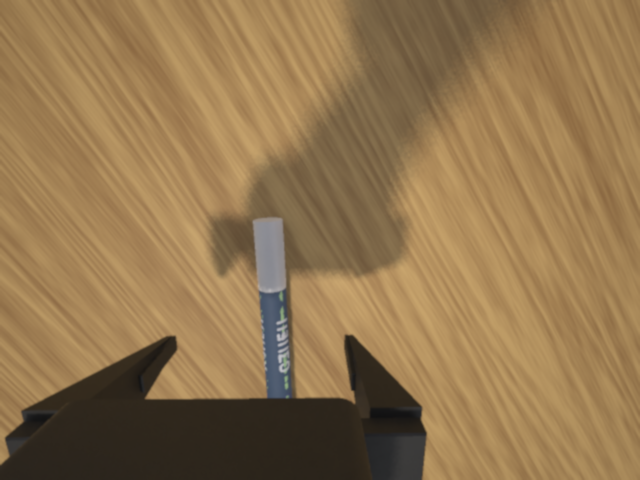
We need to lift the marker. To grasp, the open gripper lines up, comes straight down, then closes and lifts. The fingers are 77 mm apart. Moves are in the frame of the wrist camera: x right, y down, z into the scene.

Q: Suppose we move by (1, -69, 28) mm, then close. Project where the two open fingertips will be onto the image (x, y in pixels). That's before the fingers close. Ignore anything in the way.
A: (202, 201) and (341, 201)

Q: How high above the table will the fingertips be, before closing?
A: 6 mm

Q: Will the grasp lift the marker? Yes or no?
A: No

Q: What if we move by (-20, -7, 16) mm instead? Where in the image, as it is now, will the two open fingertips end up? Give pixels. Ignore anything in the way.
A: (152, 317) and (302, 317)

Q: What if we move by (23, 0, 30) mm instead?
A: (243, 323) and (379, 323)

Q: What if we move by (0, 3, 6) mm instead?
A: (183, 343) and (343, 342)

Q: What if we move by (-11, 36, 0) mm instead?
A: (153, 421) and (320, 419)
